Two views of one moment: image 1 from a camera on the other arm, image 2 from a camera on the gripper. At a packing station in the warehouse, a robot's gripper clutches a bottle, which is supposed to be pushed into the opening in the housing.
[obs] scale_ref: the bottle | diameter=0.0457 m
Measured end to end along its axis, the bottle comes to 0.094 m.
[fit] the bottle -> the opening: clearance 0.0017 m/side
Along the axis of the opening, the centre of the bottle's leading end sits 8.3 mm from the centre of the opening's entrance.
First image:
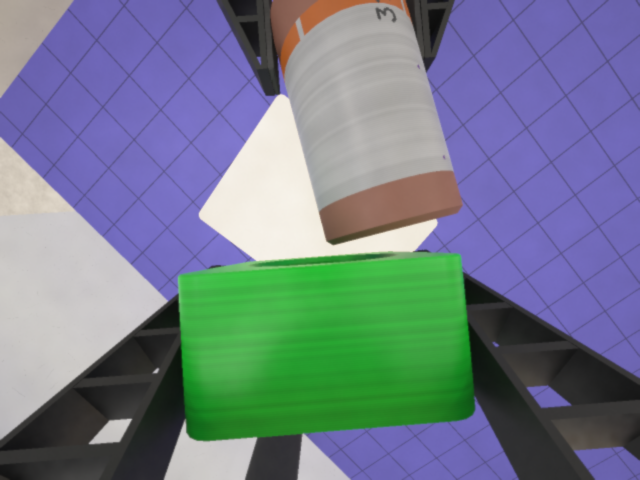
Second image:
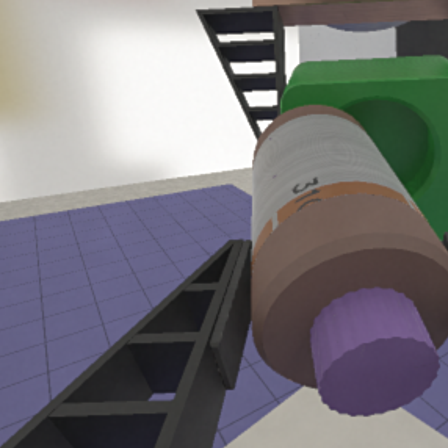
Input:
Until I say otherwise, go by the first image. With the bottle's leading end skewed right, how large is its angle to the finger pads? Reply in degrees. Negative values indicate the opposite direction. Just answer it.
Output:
10.2

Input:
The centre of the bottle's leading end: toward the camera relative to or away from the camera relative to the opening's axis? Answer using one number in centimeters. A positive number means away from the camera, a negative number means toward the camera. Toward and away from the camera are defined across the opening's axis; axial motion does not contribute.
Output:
-0.07

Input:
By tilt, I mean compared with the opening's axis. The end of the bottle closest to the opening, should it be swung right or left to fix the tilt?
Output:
It should be swung left.

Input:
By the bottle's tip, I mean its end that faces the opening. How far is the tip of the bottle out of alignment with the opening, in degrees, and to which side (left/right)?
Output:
10.1 degrees, right

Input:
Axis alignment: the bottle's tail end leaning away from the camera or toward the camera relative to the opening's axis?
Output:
Toward
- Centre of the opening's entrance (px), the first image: [322, 259]
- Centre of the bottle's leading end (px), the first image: [391, 230]
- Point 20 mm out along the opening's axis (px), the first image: [318, 204]
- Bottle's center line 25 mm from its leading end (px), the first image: [372, 162]
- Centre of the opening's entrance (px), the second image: [375, 161]
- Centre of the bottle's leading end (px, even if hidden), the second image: [313, 163]
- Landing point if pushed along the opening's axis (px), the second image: [314, 154]
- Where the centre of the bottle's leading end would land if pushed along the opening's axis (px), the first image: [393, 254]

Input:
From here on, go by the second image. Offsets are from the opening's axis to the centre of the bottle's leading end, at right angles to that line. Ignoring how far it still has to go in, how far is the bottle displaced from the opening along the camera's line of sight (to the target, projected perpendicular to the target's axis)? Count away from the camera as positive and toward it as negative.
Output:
-4.6 mm
